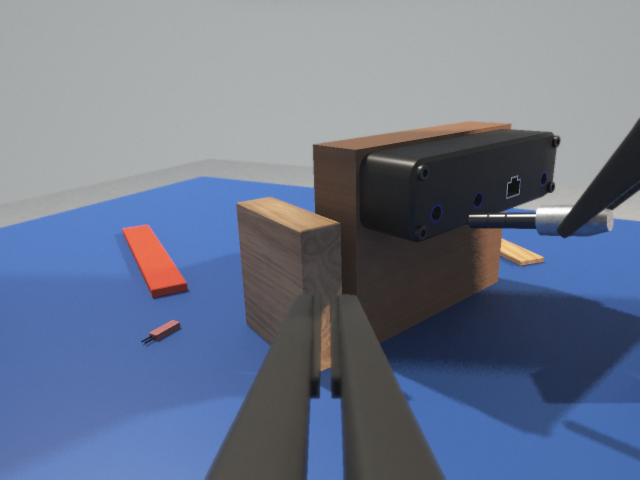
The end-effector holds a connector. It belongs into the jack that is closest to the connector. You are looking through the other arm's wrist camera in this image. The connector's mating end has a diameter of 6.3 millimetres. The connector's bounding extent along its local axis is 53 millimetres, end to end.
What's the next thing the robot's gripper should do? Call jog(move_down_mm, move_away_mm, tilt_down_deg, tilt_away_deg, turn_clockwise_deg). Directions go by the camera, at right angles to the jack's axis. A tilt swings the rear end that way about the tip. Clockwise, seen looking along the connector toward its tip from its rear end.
jog(0.0, 0.0, 11, -1, 0)
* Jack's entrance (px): x=436, y=213
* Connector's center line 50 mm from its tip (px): x=599, y=220
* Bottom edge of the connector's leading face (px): x=469, y=226
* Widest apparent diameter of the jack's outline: 15 px
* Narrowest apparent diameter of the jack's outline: 8 px
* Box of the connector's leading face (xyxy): [467, 215, 472, 226]
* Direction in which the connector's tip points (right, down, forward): [-0.69, -0.02, 0.72]
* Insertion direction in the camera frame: [-0.66, -0.22, 0.72]
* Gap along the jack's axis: 17.1 mm
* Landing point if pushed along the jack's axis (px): x=436, y=213
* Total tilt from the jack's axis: 11 degrees
